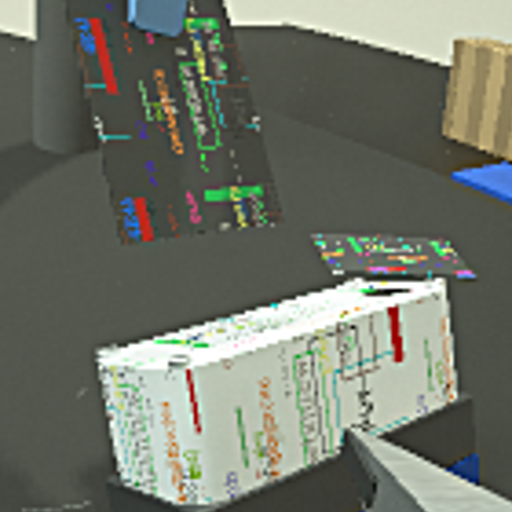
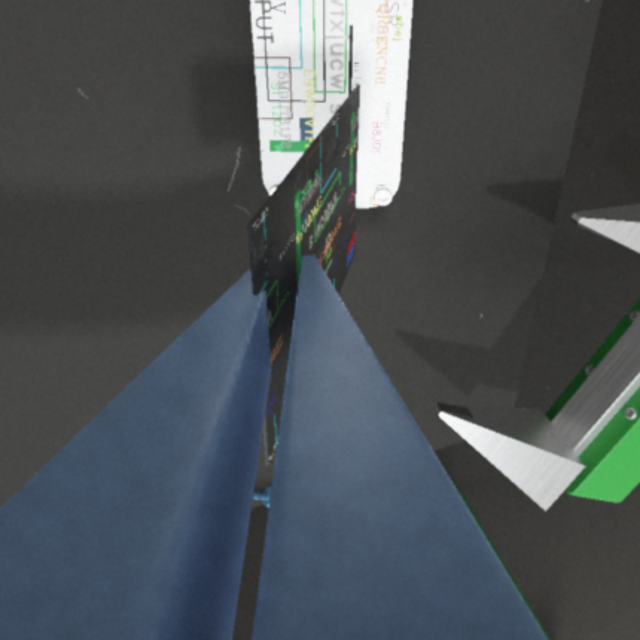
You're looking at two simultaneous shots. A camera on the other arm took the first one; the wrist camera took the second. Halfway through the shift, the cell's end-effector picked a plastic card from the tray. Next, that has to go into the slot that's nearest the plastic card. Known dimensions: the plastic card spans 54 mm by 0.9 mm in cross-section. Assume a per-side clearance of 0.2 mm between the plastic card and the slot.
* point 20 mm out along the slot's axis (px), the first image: (232, 265)
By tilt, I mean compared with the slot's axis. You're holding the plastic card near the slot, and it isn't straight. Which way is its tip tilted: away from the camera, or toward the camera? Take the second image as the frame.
away
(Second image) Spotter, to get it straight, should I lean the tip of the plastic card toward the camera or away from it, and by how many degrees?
Toward the camera, 3°
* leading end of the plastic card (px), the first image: (207, 232)
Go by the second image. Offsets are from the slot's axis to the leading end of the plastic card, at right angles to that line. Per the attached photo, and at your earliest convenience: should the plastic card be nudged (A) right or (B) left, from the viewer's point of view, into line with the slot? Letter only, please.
B
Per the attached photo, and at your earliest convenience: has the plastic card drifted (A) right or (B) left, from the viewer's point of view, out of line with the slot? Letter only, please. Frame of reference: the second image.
A
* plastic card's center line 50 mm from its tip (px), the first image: (164, 61)
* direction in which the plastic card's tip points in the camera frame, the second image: [0.26, -0.49, 0.83]
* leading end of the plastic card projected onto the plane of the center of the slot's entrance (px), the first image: (226, 342)
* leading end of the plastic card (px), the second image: (356, 176)
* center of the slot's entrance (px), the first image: (244, 334)
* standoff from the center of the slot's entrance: 30.7 mm
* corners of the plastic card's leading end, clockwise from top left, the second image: (357, 89), (360, 89), (354, 251), (352, 250)
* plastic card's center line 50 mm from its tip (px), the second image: (312, 259)
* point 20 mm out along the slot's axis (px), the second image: (347, 133)
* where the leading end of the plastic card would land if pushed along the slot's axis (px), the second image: (358, 136)
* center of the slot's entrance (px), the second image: (349, 110)
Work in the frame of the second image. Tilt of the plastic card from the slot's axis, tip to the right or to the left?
right
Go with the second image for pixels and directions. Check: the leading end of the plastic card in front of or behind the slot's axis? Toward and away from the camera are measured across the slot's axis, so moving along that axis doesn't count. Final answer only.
behind
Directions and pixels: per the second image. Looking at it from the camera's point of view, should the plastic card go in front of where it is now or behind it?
front
